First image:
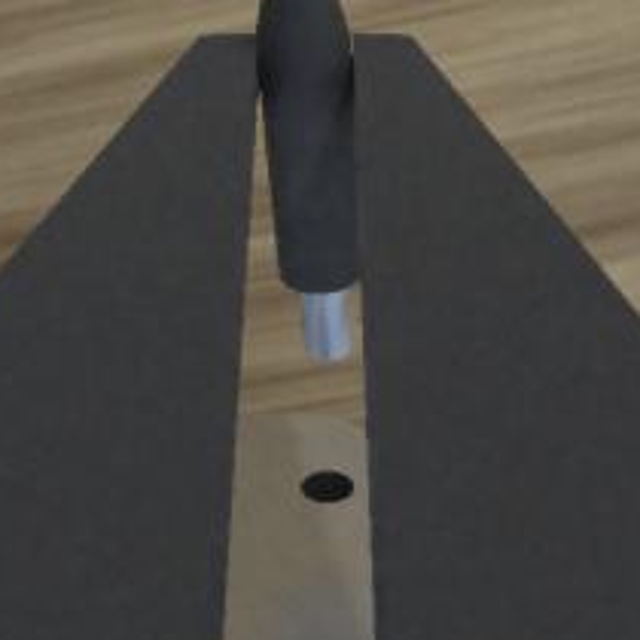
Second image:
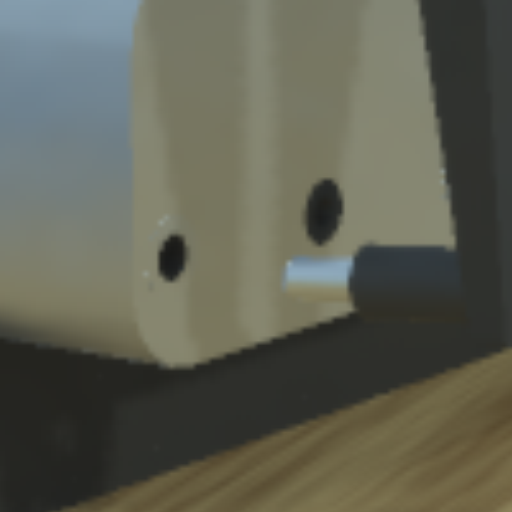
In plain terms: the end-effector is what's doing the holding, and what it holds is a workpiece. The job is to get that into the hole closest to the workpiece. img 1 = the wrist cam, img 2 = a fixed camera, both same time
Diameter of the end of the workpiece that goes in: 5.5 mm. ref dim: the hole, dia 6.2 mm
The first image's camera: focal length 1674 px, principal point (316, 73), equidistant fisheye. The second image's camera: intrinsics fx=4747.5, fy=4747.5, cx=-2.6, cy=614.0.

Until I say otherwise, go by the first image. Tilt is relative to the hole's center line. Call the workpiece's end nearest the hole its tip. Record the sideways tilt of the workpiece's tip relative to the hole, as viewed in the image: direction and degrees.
Right, 4°
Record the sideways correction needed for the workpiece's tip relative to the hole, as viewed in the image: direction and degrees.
Left, 4°
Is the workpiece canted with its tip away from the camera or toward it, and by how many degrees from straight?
Tip away from the camera, 4°
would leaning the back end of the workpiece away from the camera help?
yes
